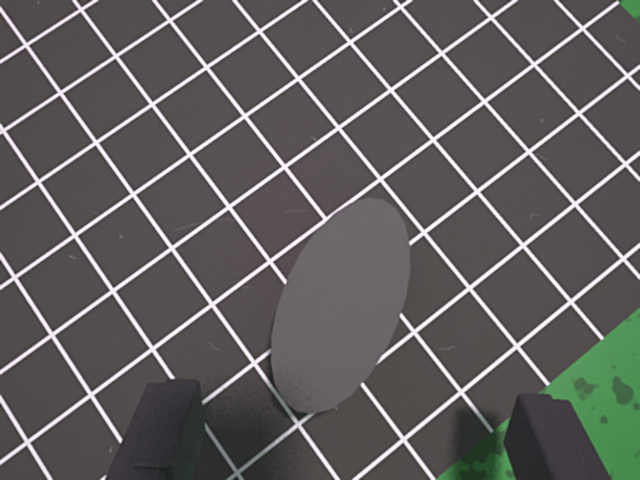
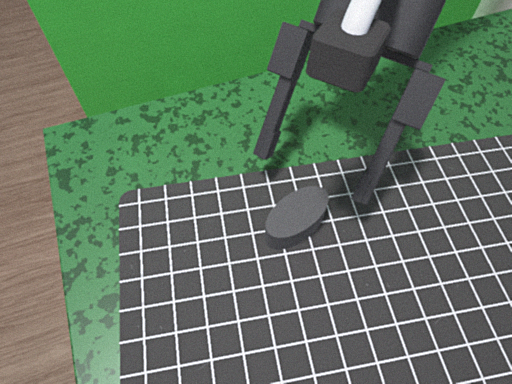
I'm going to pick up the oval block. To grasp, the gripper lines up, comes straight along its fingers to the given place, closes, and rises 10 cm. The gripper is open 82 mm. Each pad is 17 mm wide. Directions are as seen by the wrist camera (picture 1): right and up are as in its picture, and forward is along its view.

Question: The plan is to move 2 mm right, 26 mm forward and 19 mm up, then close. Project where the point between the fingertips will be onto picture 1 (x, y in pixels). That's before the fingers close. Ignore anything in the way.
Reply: (355, 324)

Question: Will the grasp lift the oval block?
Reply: Yes

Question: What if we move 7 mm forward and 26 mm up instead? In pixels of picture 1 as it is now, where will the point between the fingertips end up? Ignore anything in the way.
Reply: (354, 311)
